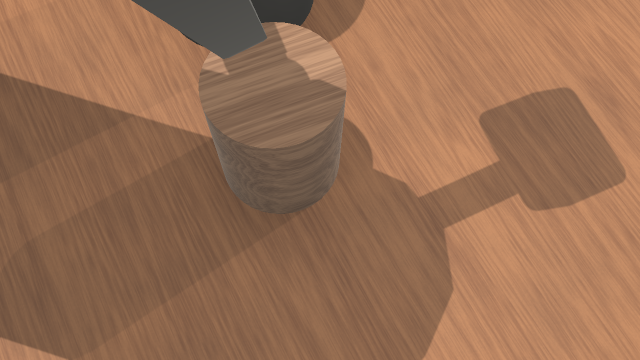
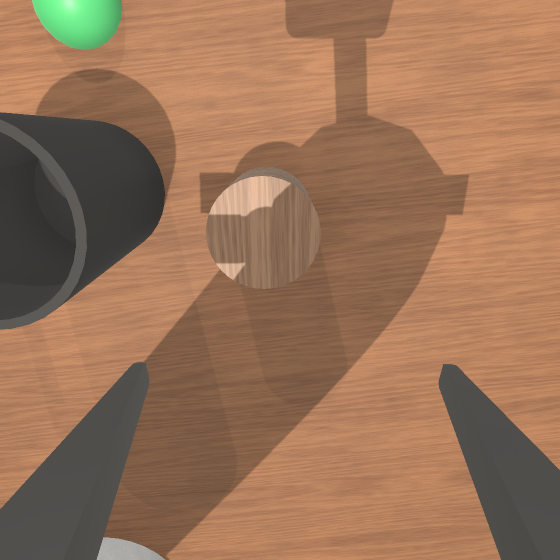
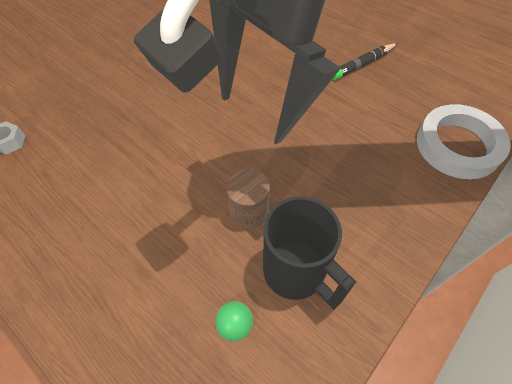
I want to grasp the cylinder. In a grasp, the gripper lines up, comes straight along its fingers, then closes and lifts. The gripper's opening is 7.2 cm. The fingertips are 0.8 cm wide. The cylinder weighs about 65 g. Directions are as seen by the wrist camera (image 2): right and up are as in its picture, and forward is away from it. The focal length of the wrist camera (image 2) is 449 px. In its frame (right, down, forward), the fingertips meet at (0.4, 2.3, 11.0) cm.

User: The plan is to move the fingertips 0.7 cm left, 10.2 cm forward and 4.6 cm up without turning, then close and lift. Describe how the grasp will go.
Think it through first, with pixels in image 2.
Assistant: Open fingertips: (196, 230) and (348, 231)
Their height above the table: 3.6 cm
Way in: clear.
The fingers overlap it by 2.5 cm from their tips.
Width at the pads: 4.8 cm
Once gripped, the pads press on it head-on.
Weight: about 65 g
Center of mass: (265, 222)
The pads can hold that.
Answer: It's held firmly, and lifts cleanly.

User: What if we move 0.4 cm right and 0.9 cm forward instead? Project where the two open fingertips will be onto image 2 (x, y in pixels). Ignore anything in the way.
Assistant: (174, 364) and (445, 366)

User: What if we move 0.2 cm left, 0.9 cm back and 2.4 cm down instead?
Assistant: (126, 484) and (444, 486)
